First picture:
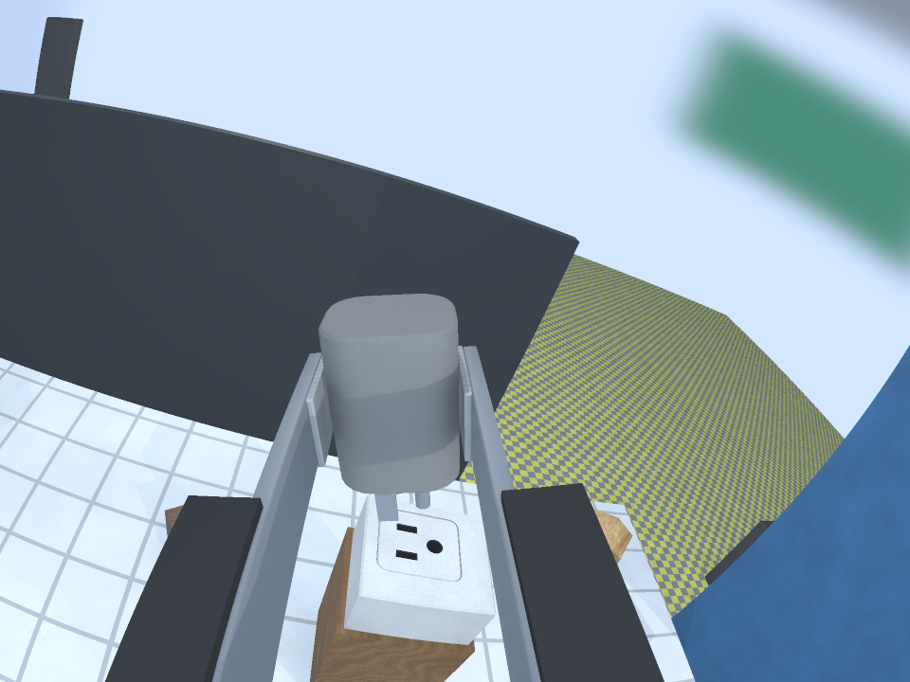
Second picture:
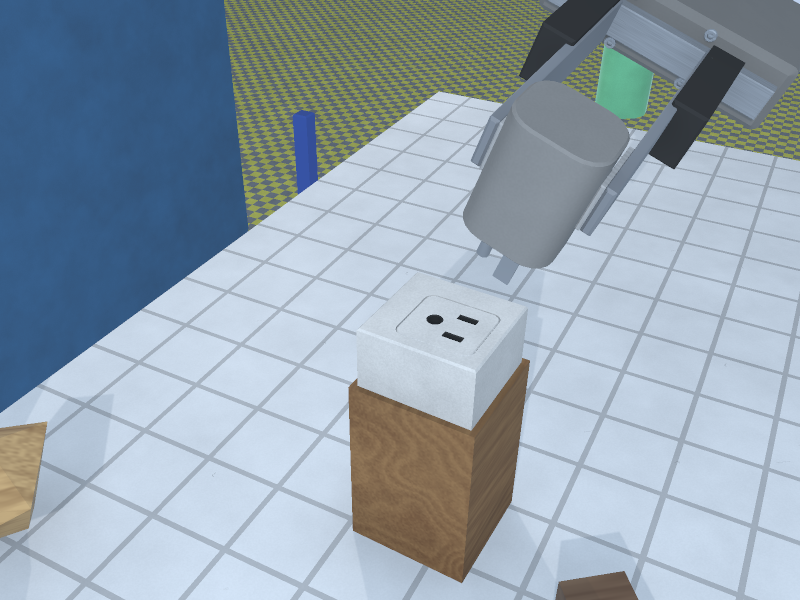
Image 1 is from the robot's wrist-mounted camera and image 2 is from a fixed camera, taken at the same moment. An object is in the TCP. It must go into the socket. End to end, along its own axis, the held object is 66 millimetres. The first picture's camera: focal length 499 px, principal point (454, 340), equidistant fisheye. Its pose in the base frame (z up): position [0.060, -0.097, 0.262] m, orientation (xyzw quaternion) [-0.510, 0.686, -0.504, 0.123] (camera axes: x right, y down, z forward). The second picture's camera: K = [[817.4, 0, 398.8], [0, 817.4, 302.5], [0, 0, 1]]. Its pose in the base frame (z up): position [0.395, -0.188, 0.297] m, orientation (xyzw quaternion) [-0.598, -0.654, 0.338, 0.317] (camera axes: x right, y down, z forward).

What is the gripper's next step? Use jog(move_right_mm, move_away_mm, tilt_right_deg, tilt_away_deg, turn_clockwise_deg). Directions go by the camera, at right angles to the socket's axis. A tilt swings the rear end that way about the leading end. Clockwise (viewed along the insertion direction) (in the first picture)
jog(10.6, 11.8, 22, 1, 0)
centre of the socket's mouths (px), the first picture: (419, 543)
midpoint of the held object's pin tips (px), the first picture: (405, 506)
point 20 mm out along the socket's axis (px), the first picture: (437, 512)
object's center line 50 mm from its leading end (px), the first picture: (392, 369)
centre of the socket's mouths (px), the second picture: (448, 324)
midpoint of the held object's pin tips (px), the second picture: (495, 262)
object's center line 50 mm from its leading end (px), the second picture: (551, 160)
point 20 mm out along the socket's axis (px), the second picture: (450, 280)
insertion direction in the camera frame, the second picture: [-0.01, 0.82, 0.57]
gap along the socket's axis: 28 mm
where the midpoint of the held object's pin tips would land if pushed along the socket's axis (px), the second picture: (490, 325)
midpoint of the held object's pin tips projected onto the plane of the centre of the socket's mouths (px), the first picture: (383, 552)
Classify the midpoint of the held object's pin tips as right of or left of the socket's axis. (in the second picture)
right
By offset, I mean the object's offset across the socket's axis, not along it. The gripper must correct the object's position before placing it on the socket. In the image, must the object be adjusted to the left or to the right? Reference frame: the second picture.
To the left
